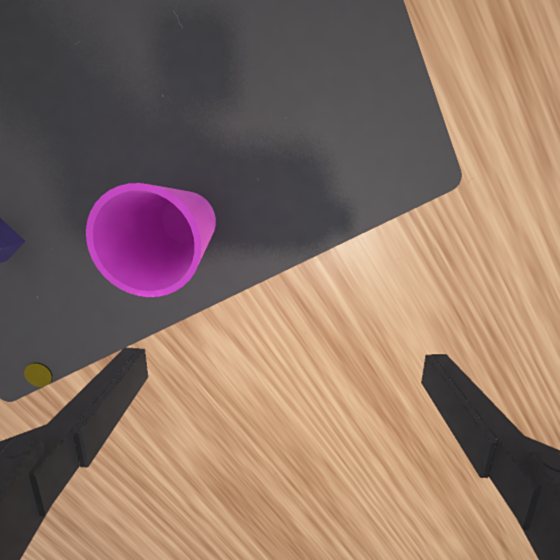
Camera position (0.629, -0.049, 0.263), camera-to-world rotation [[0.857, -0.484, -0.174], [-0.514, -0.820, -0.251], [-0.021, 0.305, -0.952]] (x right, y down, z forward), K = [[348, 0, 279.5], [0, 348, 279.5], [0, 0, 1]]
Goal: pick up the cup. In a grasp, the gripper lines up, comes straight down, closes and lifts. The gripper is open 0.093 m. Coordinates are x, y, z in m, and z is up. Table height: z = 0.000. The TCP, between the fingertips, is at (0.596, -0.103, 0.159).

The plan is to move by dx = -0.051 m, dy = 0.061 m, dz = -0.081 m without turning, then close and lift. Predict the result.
It's held firmly, and lifts cleanly.
